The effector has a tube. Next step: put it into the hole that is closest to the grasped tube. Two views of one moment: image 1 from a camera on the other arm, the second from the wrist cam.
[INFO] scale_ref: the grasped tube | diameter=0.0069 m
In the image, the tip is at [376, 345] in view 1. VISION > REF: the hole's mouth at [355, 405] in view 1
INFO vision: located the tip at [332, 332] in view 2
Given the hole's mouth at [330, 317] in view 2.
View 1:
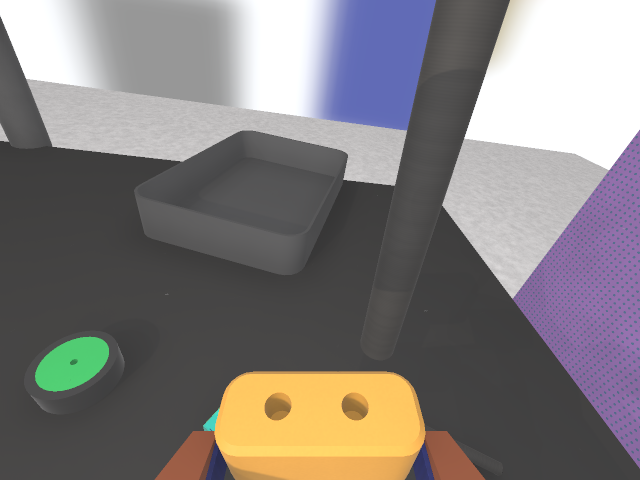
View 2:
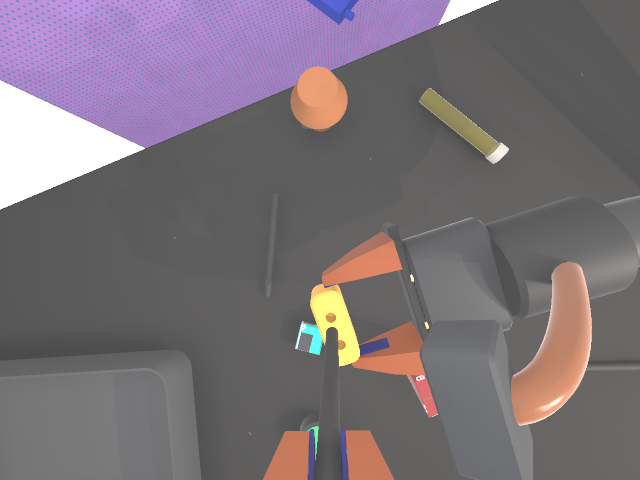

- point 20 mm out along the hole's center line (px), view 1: [361, 362]
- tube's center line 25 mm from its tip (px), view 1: [404, 246]
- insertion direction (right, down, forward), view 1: [0.00, 0.81, 0.58]
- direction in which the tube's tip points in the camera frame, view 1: [-0.06, 0.82, 0.56]
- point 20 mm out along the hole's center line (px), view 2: [331, 331]
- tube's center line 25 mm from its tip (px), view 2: [331, 353]
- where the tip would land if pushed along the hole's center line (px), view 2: [330, 313]
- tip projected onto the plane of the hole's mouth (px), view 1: [365, 409]
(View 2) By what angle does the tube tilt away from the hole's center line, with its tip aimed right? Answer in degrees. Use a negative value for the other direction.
2
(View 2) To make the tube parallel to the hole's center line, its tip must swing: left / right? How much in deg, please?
left, 2°
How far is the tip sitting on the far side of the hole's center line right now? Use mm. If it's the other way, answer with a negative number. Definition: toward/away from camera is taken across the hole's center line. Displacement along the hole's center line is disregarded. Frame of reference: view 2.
-2.7
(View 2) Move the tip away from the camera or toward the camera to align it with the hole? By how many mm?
away, 2.7 mm
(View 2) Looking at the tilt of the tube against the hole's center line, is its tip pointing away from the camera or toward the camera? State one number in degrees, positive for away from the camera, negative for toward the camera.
3
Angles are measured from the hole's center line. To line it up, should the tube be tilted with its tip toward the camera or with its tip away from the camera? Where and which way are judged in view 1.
Tilt it 2° with its tip away from the camera.
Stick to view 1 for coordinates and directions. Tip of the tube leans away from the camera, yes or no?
No
